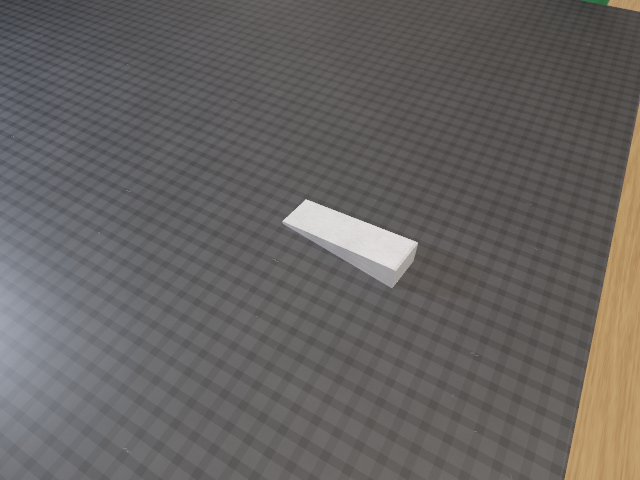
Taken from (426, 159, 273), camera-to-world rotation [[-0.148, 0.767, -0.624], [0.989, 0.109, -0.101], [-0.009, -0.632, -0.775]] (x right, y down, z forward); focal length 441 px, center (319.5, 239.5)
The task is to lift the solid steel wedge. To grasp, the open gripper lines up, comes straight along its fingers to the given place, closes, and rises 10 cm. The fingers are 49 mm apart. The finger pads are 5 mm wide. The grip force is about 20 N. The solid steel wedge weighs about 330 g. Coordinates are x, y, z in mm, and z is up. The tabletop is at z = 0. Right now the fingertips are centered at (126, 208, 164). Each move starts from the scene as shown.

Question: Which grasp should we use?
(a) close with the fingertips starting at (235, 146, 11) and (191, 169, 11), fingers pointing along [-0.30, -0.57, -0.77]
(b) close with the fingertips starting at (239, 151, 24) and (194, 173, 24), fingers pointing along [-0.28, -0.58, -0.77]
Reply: (a)

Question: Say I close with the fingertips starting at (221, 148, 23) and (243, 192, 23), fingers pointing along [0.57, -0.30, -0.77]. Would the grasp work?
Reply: No

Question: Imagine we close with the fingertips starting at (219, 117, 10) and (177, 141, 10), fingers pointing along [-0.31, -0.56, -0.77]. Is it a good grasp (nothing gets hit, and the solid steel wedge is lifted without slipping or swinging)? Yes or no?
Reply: Yes

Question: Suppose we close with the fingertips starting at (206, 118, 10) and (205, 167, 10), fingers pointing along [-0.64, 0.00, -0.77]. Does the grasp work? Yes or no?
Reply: No

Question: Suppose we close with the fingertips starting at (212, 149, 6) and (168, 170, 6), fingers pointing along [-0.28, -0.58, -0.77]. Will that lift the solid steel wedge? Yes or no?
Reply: No
